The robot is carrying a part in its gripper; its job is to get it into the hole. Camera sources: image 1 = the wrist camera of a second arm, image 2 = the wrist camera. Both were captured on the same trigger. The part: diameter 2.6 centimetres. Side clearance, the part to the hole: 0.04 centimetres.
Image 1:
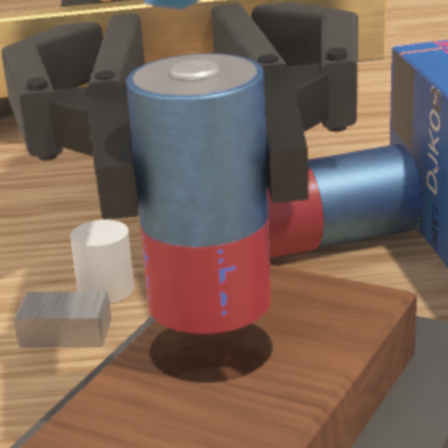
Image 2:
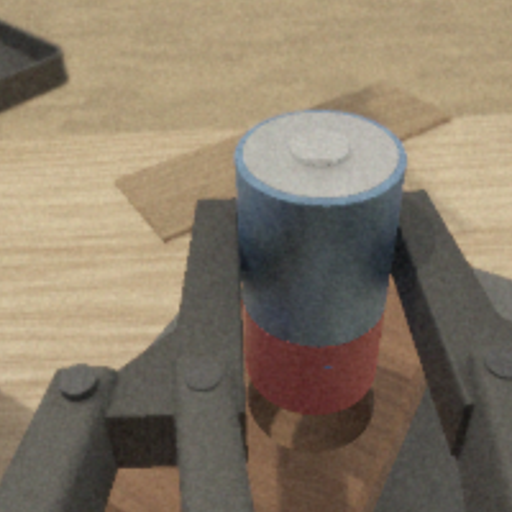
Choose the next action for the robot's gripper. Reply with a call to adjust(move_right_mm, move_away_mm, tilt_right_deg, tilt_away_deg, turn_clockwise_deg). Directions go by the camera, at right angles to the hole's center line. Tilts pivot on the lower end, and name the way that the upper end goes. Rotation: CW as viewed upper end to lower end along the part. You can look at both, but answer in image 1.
adjust(-0.4, 0.1, 0, 0, 0)
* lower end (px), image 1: (209, 302)
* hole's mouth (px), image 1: (210, 348)
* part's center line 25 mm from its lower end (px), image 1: (202, 194)
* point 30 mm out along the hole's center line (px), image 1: (202, 223)
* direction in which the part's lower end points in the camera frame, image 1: [0.08, 0.86, 0.50]
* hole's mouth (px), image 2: (310, 394)
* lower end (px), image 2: (310, 359)
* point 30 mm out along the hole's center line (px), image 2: (315, 295)
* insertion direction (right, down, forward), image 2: [0.05, 0.79, 0.61]
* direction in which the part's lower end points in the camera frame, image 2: [0.05, 0.79, 0.61]
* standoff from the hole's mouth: 11.4 mm
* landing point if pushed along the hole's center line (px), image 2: (308, 393)
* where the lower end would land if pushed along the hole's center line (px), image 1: (212, 348)
